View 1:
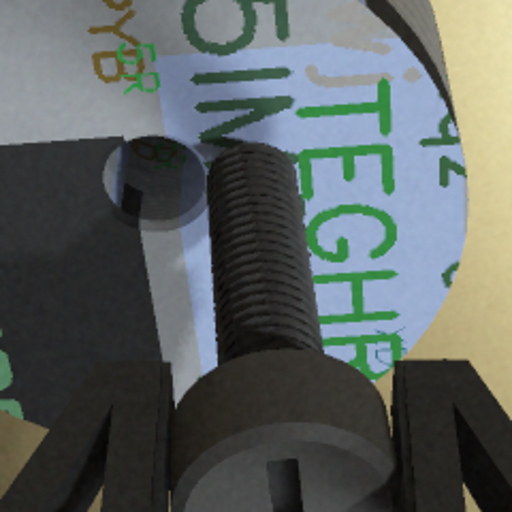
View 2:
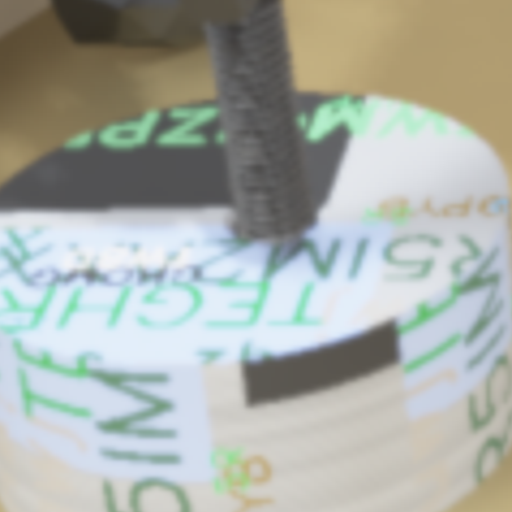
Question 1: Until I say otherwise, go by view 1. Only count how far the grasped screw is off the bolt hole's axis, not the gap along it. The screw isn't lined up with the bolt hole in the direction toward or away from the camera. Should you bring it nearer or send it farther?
Farther
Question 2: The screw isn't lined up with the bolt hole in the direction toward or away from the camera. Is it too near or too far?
Too near
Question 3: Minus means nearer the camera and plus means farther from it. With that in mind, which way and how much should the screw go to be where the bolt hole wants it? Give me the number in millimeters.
+4.0 mm
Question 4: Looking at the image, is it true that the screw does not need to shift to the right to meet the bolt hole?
Yes
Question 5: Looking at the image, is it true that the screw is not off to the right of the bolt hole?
No
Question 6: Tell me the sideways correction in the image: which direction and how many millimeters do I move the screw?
Left, 8.5 mm
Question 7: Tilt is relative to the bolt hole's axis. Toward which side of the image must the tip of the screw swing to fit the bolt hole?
Right
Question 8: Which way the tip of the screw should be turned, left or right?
It should be turned to the right.
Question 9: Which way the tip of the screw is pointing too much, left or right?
It points too much to the left.
